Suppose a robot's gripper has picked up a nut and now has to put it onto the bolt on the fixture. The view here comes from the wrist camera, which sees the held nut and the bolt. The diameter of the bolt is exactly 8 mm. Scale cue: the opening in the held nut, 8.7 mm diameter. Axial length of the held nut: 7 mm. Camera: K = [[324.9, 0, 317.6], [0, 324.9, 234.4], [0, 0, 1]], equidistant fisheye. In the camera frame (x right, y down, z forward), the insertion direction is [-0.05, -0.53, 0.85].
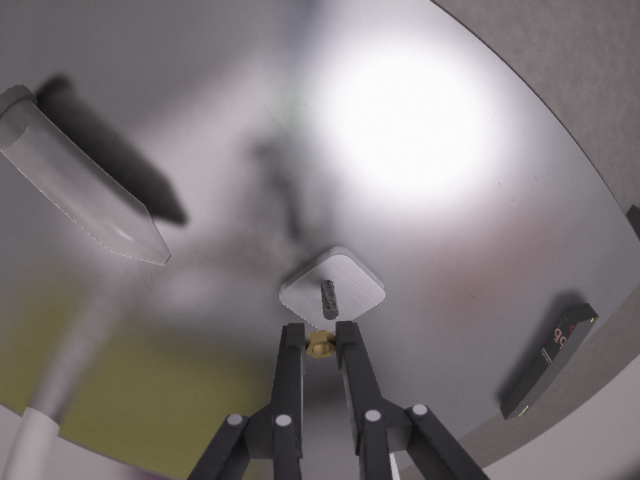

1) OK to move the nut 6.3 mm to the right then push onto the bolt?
No. Swing the nut's tail end 2° nearer to the camera, pivoting on its leading end. Then make that move, and slide it straight on.
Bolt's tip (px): x=331, y=315
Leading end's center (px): x=320, y=338
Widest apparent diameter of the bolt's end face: 15 px
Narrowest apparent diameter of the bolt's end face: 10 px
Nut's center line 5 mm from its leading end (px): x=320, y=346
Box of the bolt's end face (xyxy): [323, 309, 338, 320]
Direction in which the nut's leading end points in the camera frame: [-0.06, -0.56, 0.83]
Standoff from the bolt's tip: 14.5 mm
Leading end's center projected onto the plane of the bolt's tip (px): x=318, y=316
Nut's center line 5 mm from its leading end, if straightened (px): x=320, y=346
